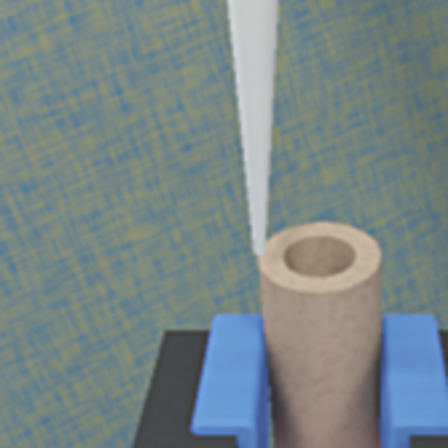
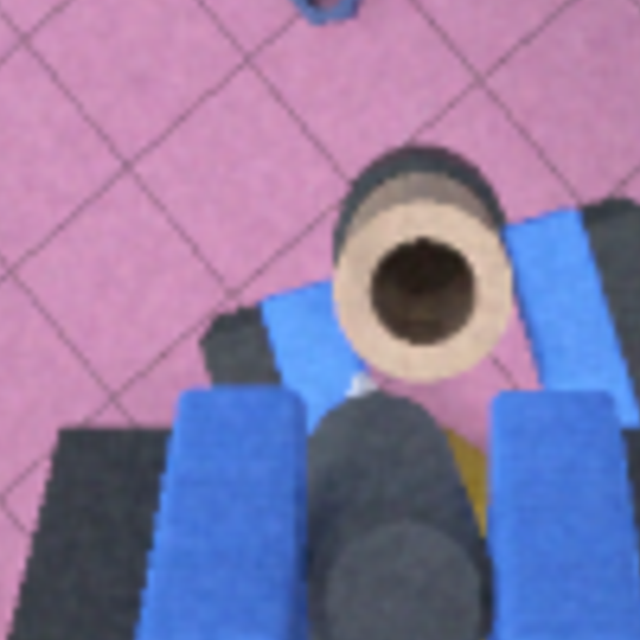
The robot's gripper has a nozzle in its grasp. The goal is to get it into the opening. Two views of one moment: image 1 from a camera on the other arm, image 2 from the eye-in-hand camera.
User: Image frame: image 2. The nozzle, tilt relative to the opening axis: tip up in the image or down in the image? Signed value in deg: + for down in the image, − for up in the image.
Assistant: 0
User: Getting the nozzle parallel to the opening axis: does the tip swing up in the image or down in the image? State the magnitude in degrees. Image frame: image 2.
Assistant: 0 degrees
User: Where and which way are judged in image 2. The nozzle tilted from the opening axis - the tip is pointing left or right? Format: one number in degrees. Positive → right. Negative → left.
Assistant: -3
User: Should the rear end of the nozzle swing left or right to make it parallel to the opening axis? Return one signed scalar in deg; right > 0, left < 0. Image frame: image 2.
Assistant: -3
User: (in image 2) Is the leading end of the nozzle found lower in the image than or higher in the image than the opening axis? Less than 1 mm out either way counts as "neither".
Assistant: lower
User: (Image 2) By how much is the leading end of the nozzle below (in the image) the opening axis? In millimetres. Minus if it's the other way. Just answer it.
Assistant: +7
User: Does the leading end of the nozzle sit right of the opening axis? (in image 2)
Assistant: no
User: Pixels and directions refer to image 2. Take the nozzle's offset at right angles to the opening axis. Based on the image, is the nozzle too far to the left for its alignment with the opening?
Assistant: Yes
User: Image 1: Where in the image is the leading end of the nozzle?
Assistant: [259, 252]
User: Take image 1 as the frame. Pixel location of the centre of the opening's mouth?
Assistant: [319, 256]
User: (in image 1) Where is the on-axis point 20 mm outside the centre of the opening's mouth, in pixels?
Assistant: [313, 112]
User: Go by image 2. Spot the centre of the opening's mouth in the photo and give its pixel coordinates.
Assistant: [423, 291]
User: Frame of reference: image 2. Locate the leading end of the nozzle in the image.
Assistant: [360, 379]
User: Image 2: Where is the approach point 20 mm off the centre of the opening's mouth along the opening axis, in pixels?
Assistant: [424, 318]
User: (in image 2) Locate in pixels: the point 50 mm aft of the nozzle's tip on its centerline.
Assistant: [381, 486]
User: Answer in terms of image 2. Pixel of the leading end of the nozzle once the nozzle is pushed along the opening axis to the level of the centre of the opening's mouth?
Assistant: [362, 372]
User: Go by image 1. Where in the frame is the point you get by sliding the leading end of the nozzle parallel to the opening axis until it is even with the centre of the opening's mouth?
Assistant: [261, 281]
